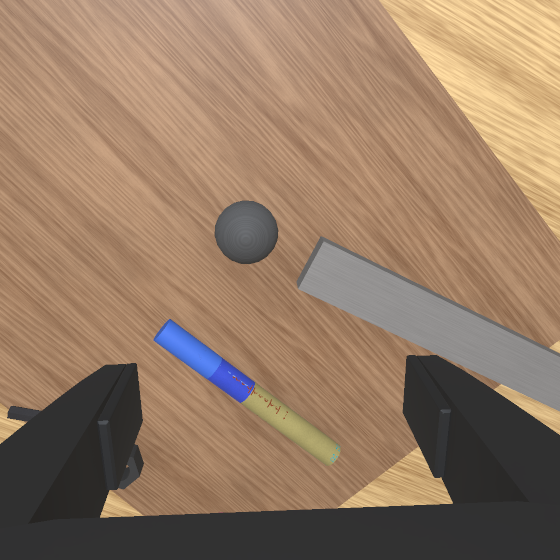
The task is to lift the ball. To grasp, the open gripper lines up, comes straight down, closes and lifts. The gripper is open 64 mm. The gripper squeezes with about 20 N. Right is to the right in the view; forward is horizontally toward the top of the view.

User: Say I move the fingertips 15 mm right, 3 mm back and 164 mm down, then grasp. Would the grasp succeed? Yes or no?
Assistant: No

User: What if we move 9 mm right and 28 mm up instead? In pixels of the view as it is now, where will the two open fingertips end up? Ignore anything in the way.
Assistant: (154, 467) and (487, 455)

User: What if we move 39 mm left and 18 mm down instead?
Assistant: (10, 360) and (246, 353)
